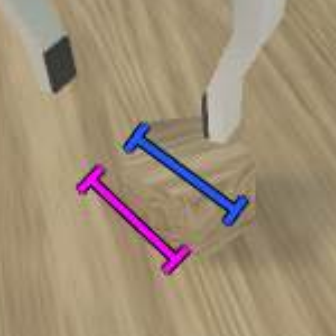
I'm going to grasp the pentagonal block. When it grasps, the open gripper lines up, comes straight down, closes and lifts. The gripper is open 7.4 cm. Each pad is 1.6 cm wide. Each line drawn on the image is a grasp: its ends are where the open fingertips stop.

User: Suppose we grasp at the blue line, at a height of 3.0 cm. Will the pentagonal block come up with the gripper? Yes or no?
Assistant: Yes
